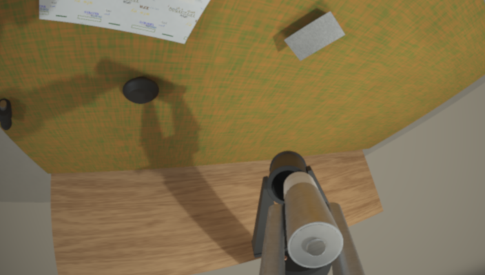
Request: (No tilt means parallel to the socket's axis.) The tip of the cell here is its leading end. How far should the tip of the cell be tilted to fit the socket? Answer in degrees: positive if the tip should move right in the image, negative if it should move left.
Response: +2°

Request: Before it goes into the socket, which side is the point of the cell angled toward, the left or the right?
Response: It's angled toward the left.

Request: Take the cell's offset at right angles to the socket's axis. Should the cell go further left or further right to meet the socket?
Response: left
